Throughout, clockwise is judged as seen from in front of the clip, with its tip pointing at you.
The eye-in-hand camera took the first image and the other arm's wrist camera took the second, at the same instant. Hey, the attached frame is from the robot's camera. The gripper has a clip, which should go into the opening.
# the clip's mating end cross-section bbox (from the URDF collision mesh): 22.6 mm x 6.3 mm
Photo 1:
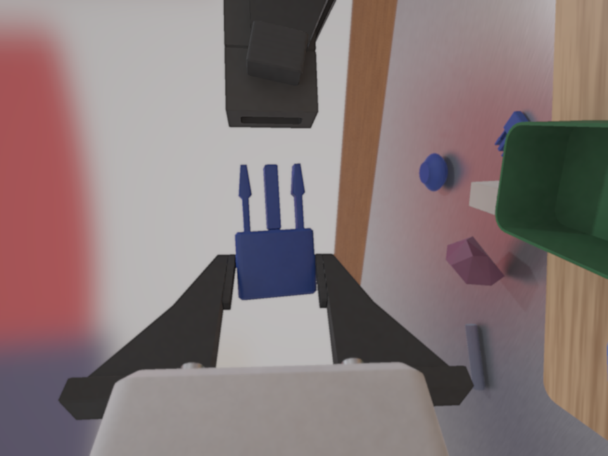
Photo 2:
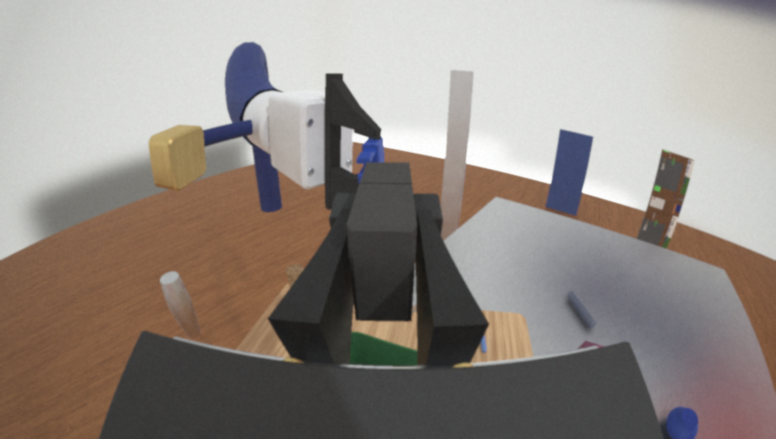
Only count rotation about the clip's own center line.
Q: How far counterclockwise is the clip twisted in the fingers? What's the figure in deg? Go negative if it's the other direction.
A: 7
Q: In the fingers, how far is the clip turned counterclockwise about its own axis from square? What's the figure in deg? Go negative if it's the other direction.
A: 7
